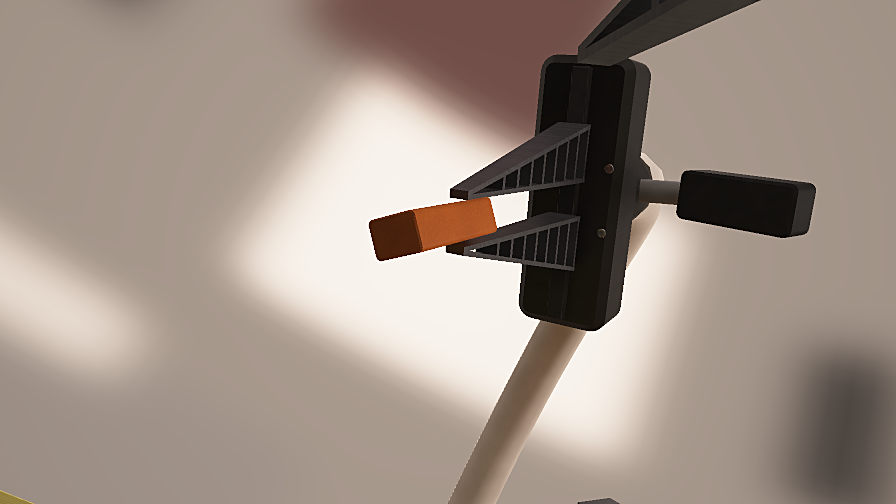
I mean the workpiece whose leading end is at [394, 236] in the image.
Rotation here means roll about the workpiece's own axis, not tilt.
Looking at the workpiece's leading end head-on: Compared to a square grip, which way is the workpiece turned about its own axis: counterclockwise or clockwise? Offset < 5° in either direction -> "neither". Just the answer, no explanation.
counterclockwise
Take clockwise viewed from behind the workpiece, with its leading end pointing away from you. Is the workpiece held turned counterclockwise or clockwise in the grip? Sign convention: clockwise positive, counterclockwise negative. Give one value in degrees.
20
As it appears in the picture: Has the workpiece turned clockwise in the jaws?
no
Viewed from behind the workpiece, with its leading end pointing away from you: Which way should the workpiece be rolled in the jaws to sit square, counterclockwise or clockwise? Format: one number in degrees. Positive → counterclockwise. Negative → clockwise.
20
